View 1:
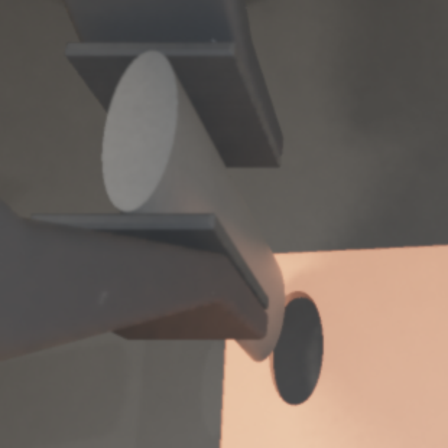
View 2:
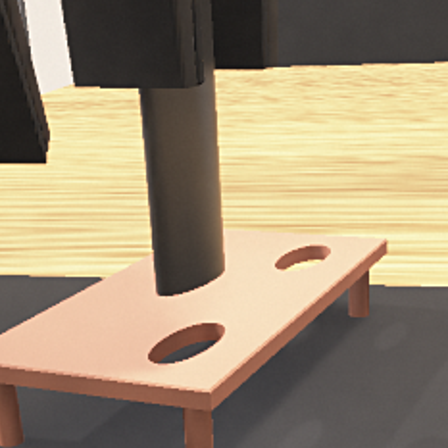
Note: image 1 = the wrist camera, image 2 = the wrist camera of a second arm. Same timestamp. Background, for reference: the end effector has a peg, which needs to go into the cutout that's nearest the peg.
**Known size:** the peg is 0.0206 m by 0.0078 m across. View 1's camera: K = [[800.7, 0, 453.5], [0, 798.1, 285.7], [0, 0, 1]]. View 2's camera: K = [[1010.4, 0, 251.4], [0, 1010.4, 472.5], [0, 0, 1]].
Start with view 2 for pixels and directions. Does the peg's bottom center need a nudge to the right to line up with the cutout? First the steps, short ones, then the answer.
Bottom at x=191, y=279, cutout at x=187, y=342
Gap along the axis ≈ 13.1 mm
Pushed straight in, it lands at x=196, y=350
Its miss has a component of 8.3 px to the right
Scale that way ≈ 5.47 px/mm
Offset = 8.3 / 5.47 = 1.5 mm
Final answer: no

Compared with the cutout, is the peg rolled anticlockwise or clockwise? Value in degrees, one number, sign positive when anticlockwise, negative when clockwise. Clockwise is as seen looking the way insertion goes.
-3

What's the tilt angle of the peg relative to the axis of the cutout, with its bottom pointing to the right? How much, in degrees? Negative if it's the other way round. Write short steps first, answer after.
Bottom at x=191, y=279
30 mm back along its center line: x=179, y=98
If it were straight, that would be at x=179, y=98
The difference has a component of 0.0 px to the right
At about 6.19 px/mm, that's 0.0 / 6.19 = 0.0 mm
Its top leans asin(0.0 / 30) = 0° that way
Final answer: 0

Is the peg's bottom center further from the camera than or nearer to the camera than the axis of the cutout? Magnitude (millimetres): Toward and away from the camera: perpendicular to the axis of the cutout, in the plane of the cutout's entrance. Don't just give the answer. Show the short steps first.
View 2: bottom at x=191, y=279, cutout at x=187, y=342
View 1: bottom at x=263, y=307, cutout at x=296, y=346
Let g be the gap along the axis, d the offset away from view 2's camera, and s the offset to the right in view 2
s ≈ 1.5 mm
In view 2 it looks 10.8 mm out along the axis: 0.94 g + 0.33 d = 10.8
In view 1 it looks 9.2 mm out along the axis: 0.34 g - 0.94 d + 0.07 s = 9.2
Solving: g = 13.2 mm, d = -4.9 mm
Final answer: nearer, 4.9 mm

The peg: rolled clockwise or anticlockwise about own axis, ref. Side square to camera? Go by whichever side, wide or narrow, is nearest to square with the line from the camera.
clockwise
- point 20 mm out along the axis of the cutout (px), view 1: x=274, y=314
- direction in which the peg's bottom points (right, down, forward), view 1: [0.00, 0.35, 0.94]
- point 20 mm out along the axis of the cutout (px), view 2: x=179, y=234
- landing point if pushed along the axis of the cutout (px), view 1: x=278, y=329
